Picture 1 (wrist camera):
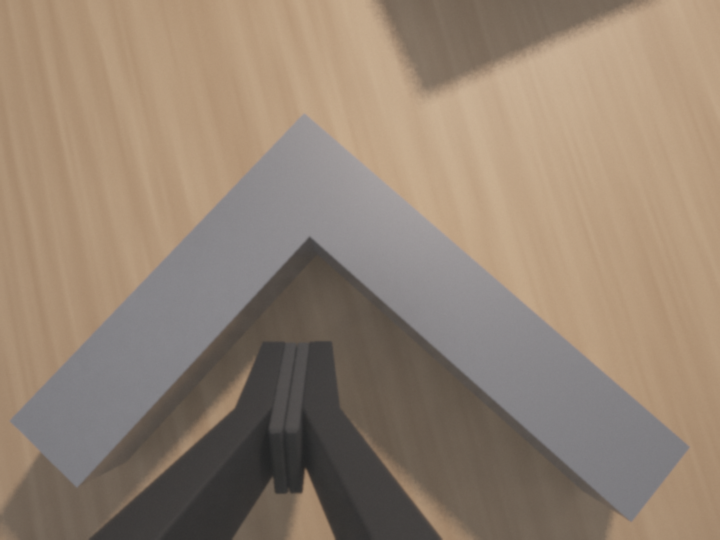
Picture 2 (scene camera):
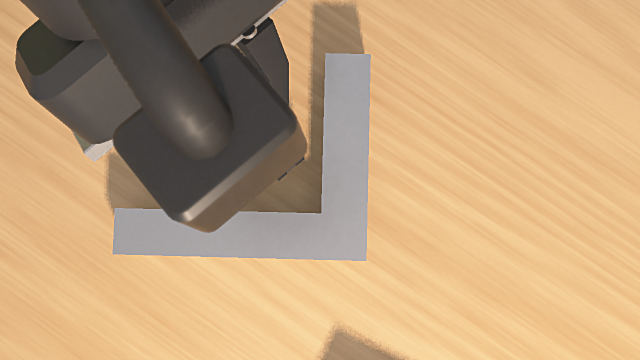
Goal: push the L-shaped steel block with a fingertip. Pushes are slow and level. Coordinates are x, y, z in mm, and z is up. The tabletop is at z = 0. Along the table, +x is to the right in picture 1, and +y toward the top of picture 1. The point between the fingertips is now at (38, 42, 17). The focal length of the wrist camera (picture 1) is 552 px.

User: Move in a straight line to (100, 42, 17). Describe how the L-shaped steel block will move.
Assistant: It slides, and turns counterclockwise by about 15° (seen from above).

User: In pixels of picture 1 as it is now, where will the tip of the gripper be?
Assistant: (594, 371)

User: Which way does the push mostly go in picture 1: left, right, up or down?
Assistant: right

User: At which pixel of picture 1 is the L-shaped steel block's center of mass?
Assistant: (345, 317)

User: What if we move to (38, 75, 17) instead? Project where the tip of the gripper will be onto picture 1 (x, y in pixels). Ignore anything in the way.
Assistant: (301, 217)
